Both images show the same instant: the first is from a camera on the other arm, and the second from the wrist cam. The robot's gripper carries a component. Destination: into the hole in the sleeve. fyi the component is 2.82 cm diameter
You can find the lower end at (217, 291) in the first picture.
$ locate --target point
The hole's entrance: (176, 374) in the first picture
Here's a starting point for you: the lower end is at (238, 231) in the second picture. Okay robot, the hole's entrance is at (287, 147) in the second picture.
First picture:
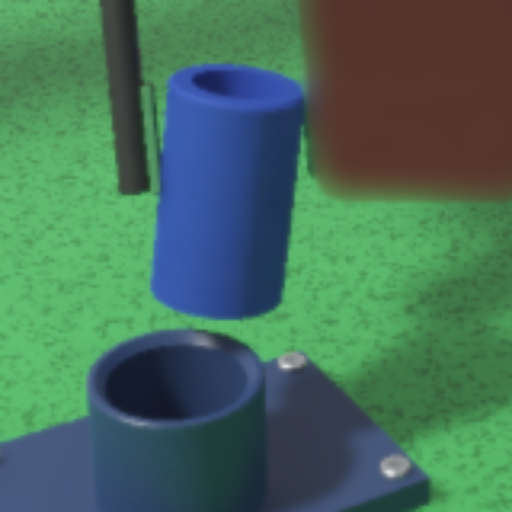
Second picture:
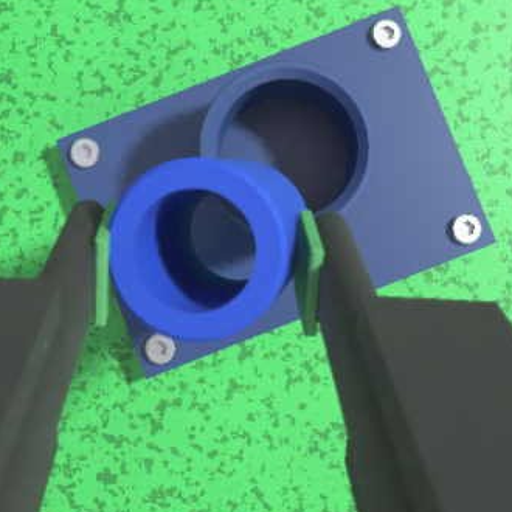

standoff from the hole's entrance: 9 mm
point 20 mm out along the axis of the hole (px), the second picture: (291, 135)
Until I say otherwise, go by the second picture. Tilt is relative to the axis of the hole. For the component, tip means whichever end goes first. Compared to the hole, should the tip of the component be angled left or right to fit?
Left.
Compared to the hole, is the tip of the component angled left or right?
Right.
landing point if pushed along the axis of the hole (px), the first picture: (218, 326)
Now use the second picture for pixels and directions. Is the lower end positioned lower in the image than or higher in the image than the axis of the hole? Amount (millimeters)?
lower, 17 mm
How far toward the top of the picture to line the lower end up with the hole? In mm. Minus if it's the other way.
17
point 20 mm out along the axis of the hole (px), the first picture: (171, 290)
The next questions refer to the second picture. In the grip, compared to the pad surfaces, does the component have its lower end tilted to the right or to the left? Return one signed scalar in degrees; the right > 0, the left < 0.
10.3
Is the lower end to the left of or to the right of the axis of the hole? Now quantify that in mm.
left, 10 mm
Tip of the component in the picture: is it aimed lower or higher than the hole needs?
higher
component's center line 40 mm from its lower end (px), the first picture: (235, 114)
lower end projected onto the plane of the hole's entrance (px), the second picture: (238, 232)
